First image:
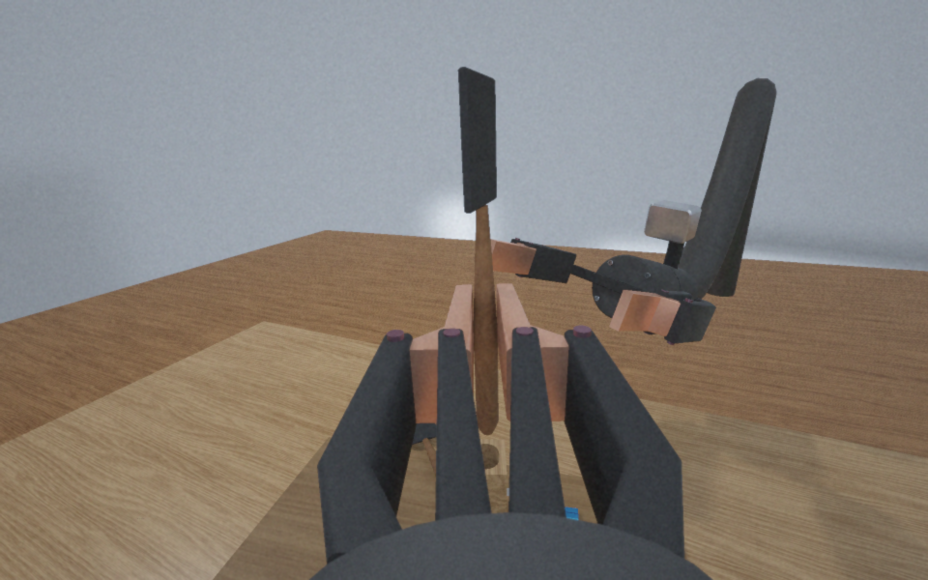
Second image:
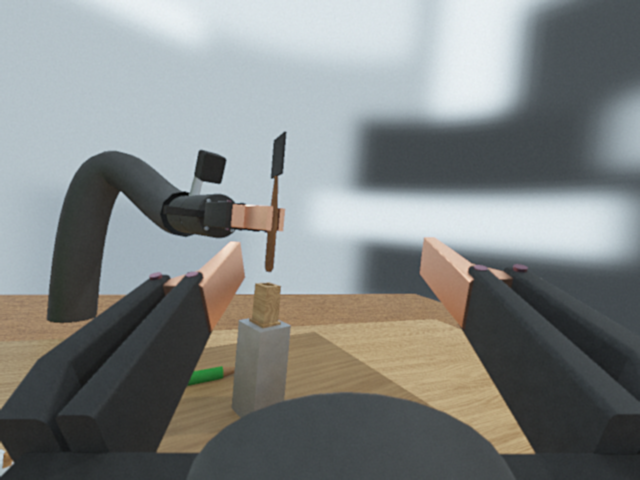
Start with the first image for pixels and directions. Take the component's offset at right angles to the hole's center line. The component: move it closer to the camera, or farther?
Closer
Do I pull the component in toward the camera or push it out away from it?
Pull it in toward the camera, 1 mm.
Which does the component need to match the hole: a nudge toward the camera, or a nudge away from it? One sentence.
It needs a nudge toward the camera.
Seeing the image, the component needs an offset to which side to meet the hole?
The left
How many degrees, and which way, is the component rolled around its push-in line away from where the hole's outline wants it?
17° clockwise.
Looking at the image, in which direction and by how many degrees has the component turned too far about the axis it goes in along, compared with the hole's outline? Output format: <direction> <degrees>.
clockwise 17
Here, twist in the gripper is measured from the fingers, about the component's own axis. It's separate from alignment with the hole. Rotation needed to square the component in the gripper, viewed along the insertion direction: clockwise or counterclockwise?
Counterclockwise
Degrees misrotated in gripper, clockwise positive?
+18°
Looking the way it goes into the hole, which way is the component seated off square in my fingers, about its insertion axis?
Clockwise
